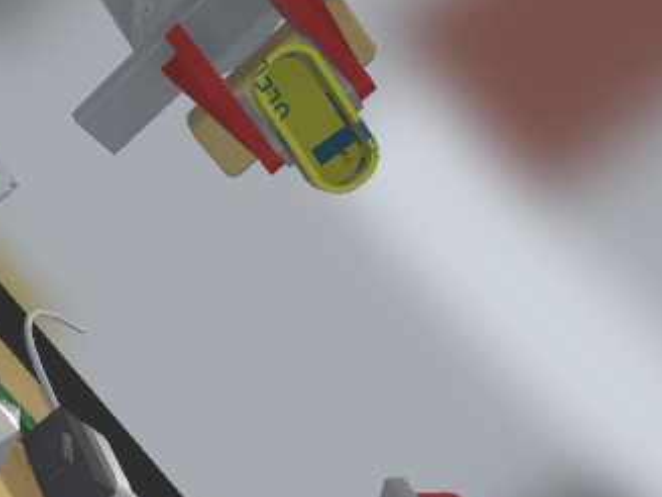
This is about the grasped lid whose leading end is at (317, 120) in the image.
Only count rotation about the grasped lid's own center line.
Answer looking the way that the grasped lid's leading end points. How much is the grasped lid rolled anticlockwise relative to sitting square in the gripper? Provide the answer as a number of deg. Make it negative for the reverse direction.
4
